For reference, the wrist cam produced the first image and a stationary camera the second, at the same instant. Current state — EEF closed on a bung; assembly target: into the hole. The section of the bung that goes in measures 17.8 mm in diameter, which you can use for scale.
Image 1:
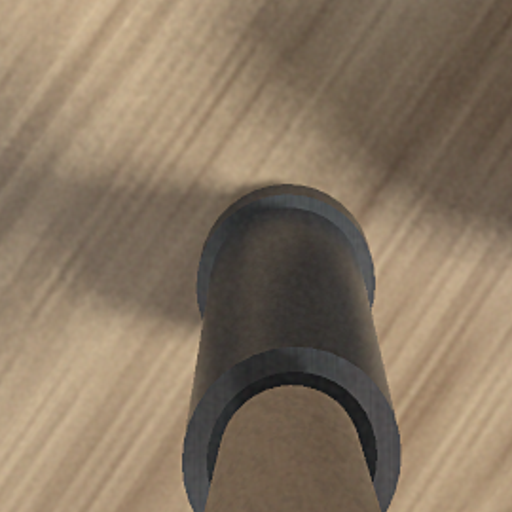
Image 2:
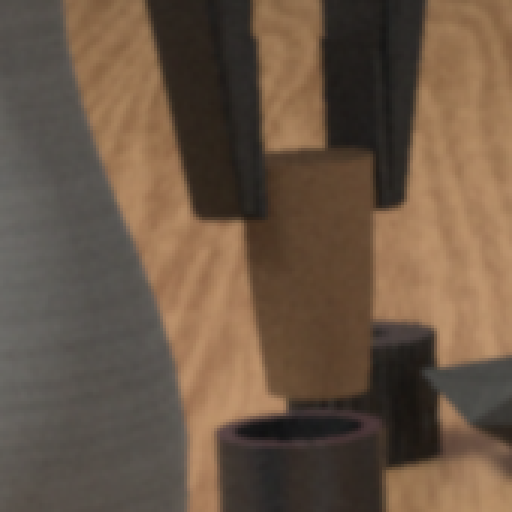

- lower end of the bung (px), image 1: (289, 457)
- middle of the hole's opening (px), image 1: (292, 458)
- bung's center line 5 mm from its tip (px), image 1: (291, 500)
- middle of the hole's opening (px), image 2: (298, 427)
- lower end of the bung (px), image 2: (318, 389)
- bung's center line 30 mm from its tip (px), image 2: (306, 176)
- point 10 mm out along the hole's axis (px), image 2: (294, 357)
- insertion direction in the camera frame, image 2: [0.05, 0.99, 0.09]
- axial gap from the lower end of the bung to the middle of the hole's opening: 6.1 mm
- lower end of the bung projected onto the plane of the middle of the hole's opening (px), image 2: (320, 432)
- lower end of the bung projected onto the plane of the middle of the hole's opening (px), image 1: (288, 412)

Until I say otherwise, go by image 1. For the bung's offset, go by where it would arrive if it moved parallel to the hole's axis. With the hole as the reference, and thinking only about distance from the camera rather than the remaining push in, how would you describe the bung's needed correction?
Further from the camera

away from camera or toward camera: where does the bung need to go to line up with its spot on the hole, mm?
away from camera, 4.9 mm

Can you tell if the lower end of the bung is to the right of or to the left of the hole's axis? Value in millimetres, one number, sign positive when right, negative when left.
-0.3

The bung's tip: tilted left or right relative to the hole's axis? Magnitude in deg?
0°

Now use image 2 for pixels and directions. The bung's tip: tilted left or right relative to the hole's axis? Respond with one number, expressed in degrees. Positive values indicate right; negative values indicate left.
0

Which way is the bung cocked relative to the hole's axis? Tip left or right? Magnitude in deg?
0°
